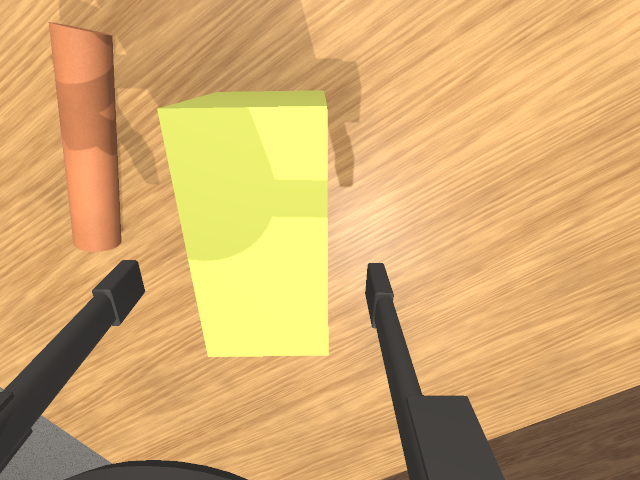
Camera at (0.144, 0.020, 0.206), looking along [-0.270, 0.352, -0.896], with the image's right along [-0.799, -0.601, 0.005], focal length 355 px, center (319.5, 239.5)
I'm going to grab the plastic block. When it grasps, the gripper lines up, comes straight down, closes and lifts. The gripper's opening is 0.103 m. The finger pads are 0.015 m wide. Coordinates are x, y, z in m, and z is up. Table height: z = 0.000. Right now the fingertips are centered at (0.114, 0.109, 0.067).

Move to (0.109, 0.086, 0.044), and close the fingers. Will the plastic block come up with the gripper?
Yes.
